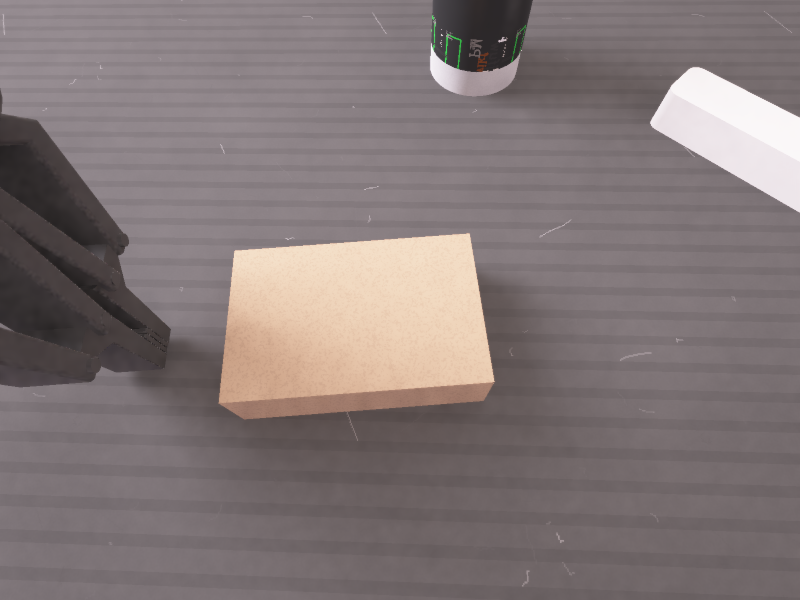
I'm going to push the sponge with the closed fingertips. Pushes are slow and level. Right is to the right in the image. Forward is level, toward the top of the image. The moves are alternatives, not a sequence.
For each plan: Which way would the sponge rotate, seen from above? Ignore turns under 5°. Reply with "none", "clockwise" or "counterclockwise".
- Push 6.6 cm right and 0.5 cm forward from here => none
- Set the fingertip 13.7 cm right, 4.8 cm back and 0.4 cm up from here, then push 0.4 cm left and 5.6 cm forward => counterclockwise
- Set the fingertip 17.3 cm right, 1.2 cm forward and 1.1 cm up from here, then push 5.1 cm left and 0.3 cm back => none
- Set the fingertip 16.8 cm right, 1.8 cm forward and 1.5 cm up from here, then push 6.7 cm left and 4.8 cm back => clockwise
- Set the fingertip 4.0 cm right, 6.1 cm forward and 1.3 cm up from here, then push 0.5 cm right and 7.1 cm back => counterclockwise
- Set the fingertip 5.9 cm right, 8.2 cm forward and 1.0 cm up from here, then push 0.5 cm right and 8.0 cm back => counterclockwise
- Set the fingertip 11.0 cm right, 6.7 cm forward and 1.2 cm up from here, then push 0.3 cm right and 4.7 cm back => clockwise
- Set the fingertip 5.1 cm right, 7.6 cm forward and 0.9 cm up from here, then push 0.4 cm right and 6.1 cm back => counterclockwise
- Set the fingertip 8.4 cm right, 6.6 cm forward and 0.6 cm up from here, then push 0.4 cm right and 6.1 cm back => none
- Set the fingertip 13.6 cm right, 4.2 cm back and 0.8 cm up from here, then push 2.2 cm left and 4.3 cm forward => counterclockwise
